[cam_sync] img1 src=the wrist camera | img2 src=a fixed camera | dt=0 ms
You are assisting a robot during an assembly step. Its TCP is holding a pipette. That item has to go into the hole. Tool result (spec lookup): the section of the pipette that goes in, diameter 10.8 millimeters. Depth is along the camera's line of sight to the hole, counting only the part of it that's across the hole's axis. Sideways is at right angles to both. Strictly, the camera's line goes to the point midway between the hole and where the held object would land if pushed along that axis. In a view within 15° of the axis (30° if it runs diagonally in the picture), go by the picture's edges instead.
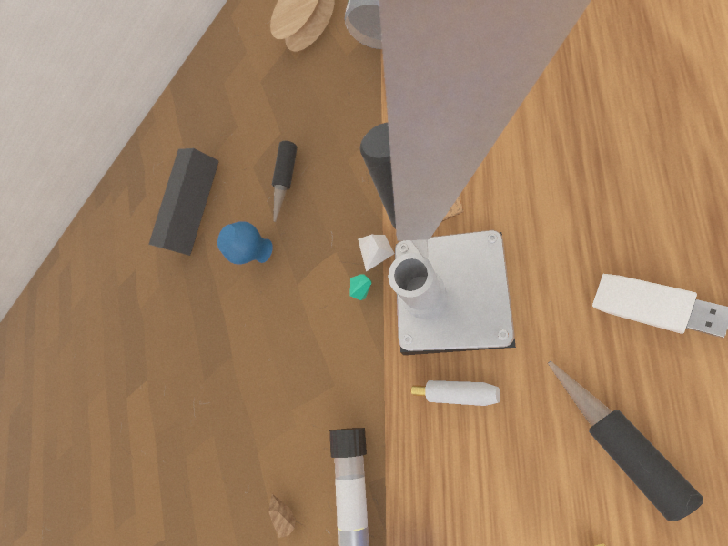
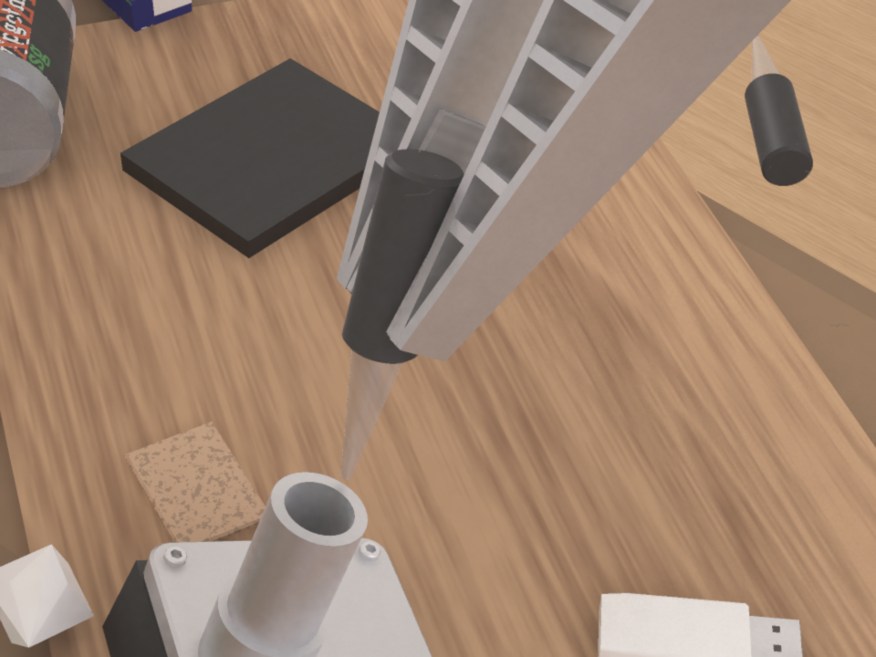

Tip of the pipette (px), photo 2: x=345, y=476
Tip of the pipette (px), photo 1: x=425, y=257
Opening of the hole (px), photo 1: x=410, y=274
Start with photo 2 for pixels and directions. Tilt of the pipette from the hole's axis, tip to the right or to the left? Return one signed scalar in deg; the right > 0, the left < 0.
8.1
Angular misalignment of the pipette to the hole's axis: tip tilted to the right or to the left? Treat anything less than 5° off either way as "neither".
Right
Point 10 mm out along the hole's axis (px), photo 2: x=335, y=472
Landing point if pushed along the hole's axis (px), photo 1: x=426, y=258
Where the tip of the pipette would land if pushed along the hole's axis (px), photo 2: x=342, y=483
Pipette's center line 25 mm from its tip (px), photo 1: x=414, y=224
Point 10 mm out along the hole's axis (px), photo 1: x=406, y=268
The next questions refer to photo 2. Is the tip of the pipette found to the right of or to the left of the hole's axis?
Right
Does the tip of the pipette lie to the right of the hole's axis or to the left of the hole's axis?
Right
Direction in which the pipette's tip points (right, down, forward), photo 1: [0.30, 0.45, 0.84]
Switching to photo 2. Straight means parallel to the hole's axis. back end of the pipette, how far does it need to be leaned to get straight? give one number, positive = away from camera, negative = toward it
-8.8°
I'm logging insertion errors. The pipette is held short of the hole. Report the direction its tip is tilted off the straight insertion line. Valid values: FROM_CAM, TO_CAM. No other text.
TO_CAM
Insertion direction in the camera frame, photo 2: [-0.34, 0.75, 0.56]
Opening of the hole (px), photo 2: x=319, y=508
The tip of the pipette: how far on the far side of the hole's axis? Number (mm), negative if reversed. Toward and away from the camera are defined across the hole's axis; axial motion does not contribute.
9.6
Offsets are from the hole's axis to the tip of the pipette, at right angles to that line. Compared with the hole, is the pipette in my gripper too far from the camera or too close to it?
It's too far from the camera.
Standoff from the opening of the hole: 2.1 mm
